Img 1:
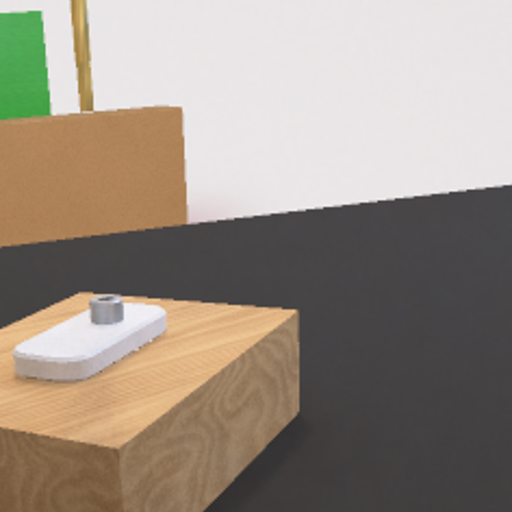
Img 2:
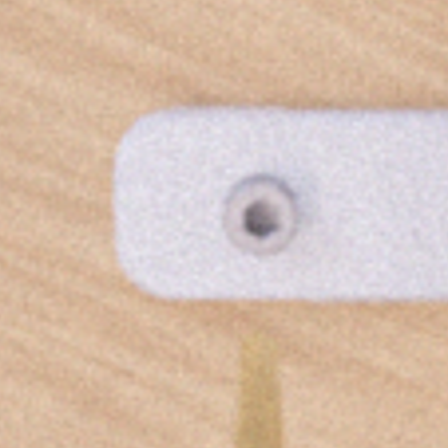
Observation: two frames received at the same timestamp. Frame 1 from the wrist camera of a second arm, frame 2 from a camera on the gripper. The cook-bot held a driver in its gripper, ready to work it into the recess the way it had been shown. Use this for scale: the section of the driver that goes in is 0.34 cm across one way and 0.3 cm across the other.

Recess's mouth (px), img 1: x=105, y=298
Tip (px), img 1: x=87, y=111
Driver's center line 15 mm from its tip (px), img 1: x=81, y=36
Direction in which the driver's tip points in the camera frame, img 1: [0.07, 0.94, 0.32]
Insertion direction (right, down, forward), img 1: [0.07, 0.94, 0.32]
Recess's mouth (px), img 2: x=260, y=220
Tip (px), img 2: x=258, y=350
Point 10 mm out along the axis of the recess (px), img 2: x=260, y=244
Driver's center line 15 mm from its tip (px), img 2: x=258, y=410
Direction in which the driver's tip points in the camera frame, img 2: [0.00, -0.35, 0.94]
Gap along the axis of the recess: 41.1 mm
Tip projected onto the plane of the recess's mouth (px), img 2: x=259, y=230
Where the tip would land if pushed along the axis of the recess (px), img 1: x=102, y=297
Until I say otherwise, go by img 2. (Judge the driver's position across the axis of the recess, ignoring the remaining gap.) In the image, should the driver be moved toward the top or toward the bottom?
Top
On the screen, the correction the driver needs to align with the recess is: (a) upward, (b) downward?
(a) upward
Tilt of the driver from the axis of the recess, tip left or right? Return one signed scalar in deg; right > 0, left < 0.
0.0
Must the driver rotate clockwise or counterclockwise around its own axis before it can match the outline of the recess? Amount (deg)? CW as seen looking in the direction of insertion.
Unclear from this view: somewhere between 23.0 deg clockwise and 5.0 deg counterclockwise. A closer look or another angle would help.
